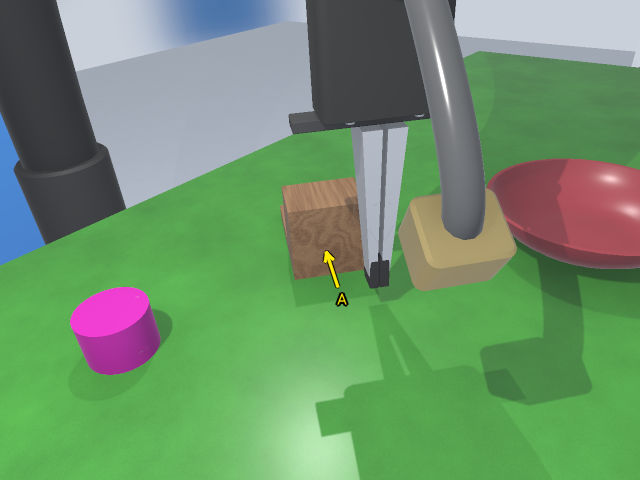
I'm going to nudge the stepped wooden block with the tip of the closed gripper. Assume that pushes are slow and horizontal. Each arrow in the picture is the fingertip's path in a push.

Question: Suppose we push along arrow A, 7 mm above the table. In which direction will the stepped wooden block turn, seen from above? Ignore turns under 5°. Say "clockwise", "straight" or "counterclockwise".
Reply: straight
